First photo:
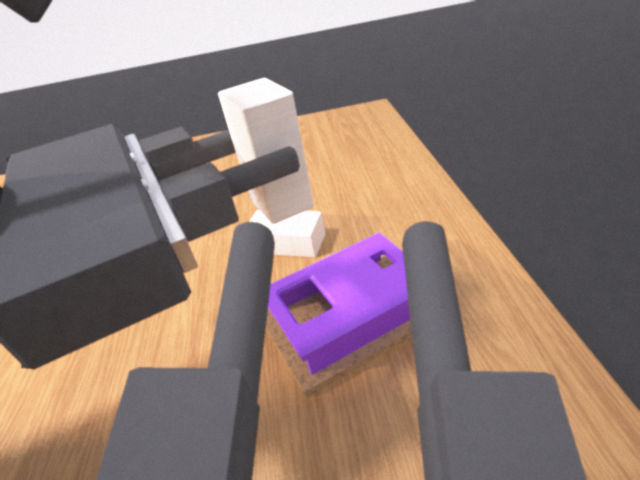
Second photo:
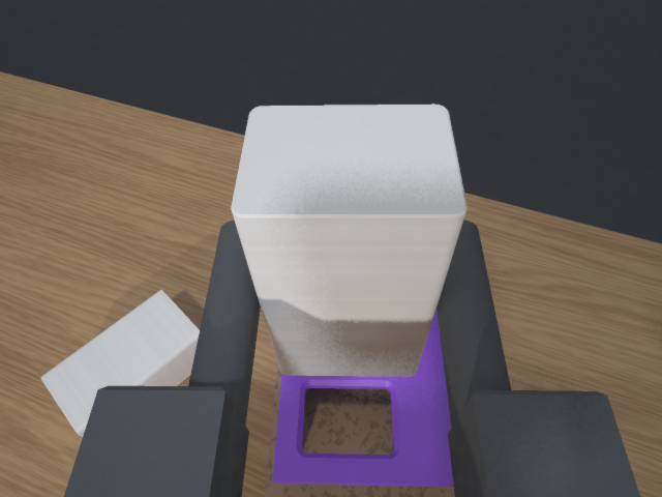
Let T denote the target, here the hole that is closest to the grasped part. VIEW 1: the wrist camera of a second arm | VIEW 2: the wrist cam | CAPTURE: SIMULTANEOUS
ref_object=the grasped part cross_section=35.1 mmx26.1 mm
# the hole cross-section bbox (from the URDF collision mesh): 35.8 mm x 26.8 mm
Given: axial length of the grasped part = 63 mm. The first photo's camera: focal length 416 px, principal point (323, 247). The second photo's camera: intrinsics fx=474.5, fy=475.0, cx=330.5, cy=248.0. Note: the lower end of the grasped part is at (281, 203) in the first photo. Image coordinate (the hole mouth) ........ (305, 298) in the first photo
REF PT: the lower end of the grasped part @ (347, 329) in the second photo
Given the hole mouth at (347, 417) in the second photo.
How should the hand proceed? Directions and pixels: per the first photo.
It's lined up and straight, so push it straight in.
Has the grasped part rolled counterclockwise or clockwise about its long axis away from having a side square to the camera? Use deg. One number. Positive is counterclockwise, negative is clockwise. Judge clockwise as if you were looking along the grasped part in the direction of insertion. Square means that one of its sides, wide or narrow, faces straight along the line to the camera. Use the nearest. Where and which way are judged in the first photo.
17
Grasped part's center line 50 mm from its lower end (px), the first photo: (260, 118)
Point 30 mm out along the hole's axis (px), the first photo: (296, 265)
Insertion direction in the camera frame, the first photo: [0.15, 0.77, 0.62]
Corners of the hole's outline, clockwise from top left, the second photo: (305, 384), (390, 384), (394, 453), (301, 451)
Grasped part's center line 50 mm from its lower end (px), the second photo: (348, 206)
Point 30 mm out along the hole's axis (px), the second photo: (347, 391)
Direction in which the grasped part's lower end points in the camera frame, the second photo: [0.03, 0.59, 0.81]
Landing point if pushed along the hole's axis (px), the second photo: (347, 417)
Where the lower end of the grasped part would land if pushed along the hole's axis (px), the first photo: (305, 298)
